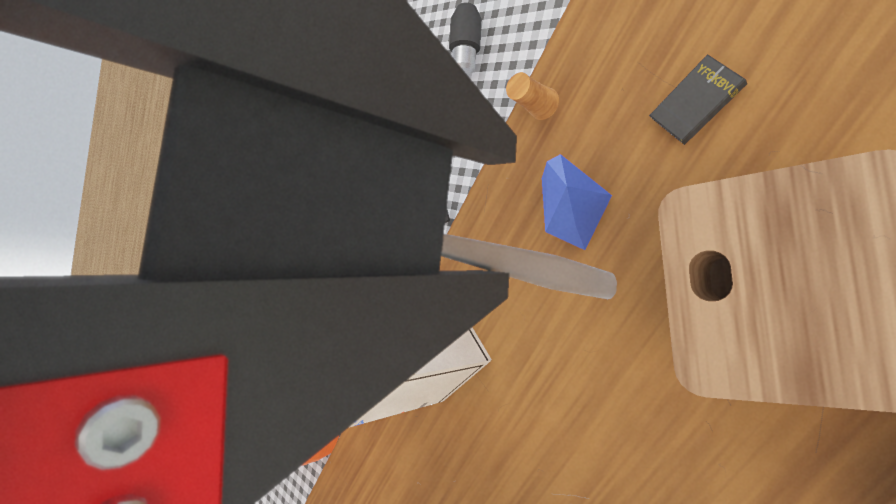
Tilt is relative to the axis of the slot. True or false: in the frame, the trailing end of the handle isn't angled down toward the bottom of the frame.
True
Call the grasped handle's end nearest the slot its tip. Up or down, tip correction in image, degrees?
Up 4°
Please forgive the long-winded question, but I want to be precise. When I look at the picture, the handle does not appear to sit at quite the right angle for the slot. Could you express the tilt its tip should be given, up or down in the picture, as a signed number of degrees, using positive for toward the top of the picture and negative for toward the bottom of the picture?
+4°
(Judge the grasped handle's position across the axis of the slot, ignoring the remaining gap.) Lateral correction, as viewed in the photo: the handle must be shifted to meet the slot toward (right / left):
Right
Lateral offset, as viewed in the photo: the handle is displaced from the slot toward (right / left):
Left
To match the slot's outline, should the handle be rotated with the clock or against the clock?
against
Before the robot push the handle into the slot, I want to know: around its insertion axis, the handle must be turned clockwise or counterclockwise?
Counterclockwise
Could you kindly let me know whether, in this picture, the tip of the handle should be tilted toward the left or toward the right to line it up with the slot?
The tip should be tilted toward the right.
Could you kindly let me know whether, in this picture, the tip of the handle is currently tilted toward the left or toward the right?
The tip is tilted toward the left.
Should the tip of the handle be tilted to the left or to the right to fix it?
The tip should be tilted to the right.
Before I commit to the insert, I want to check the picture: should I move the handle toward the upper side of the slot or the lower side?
Move it toward the upper side in the picture.
